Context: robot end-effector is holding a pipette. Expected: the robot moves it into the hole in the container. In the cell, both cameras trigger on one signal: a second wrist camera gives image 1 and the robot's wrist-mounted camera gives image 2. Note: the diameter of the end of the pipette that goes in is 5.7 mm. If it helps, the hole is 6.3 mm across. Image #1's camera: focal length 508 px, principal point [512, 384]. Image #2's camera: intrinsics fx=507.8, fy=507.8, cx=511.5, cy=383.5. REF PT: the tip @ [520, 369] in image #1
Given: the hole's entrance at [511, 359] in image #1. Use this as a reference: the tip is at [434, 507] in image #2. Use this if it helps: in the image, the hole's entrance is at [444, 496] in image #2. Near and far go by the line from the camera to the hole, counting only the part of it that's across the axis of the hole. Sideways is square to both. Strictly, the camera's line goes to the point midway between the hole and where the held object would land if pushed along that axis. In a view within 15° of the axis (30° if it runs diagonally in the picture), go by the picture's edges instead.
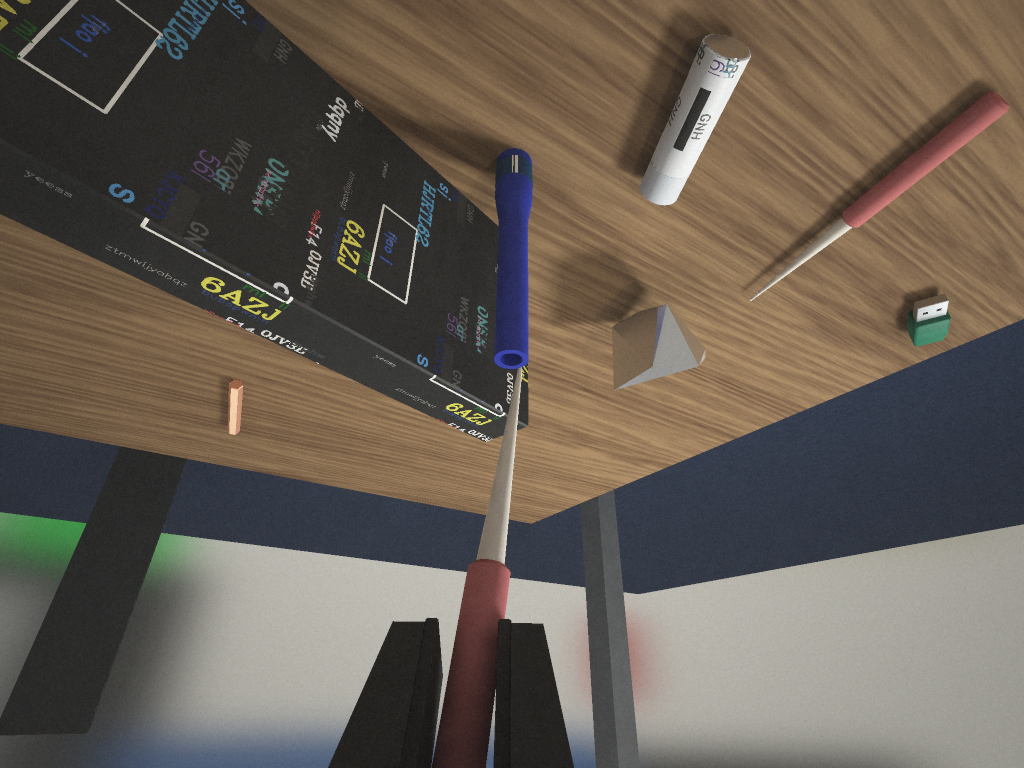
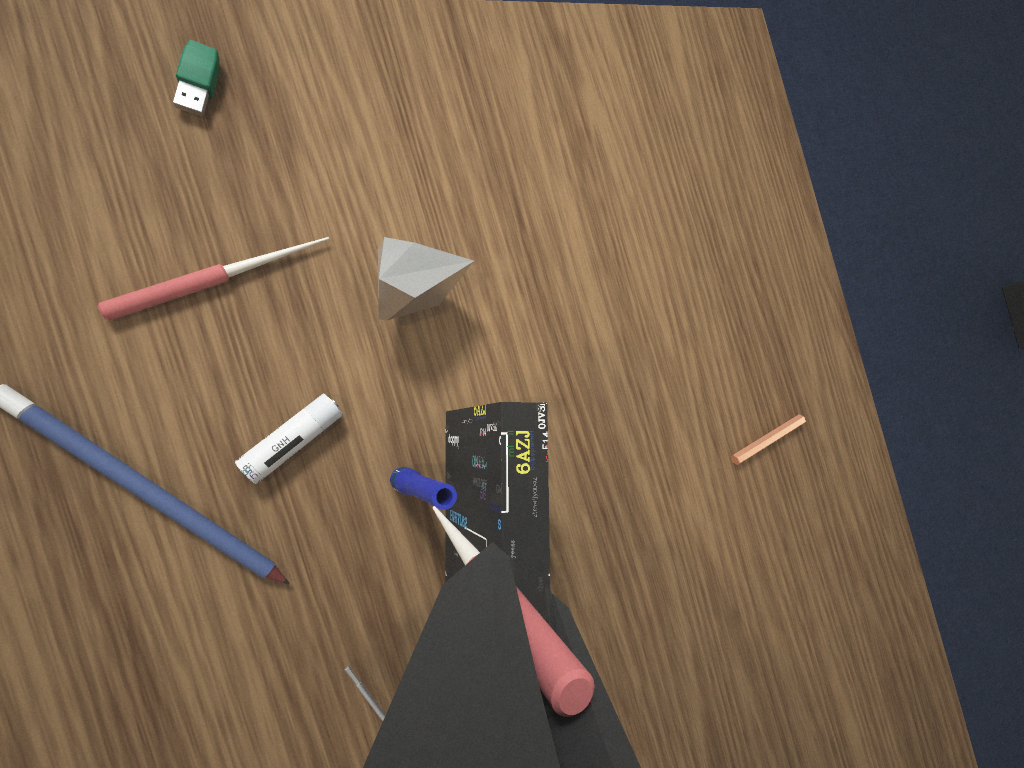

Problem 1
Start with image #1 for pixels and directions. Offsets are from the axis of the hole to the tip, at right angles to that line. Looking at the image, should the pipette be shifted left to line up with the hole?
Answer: Yes

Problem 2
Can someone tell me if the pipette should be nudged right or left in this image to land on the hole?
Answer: It should be nudged left.

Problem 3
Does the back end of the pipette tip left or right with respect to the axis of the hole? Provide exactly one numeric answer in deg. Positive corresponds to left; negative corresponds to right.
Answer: 7

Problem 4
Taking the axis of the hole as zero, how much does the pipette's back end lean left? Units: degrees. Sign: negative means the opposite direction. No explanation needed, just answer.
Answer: 7

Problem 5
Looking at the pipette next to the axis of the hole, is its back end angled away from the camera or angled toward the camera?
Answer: Toward

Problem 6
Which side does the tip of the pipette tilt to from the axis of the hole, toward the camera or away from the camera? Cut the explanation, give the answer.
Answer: Away

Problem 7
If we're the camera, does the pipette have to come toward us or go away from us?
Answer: away from us

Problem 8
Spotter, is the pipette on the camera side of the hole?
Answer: Yes
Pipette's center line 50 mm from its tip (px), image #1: [491, 558]
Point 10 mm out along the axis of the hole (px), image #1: [510, 390]
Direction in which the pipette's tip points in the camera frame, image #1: [0.13, -0.77, 0.63]
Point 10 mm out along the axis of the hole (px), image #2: [451, 499]
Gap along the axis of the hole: 6.9 mm
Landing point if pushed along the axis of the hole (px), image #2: [429, 505]
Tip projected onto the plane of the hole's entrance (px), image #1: [520, 347]

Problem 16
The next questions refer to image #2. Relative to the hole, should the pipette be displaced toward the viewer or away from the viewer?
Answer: Away from the viewer
